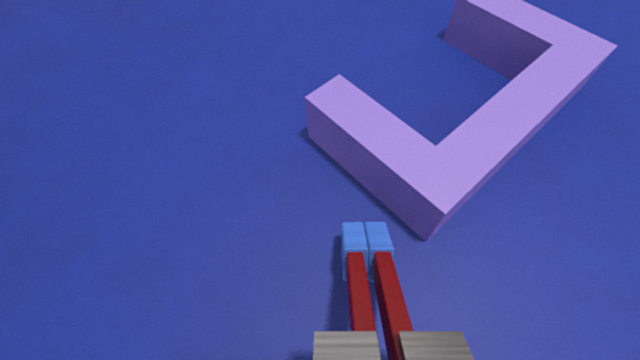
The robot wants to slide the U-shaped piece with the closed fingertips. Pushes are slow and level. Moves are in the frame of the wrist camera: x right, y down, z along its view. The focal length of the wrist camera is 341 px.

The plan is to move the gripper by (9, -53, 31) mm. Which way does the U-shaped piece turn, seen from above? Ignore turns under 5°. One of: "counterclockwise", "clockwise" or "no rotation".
clockwise

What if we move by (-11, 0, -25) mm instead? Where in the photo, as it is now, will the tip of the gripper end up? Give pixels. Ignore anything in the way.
(340, 249)

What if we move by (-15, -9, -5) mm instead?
(329, 219)

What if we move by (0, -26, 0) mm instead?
(363, 178)
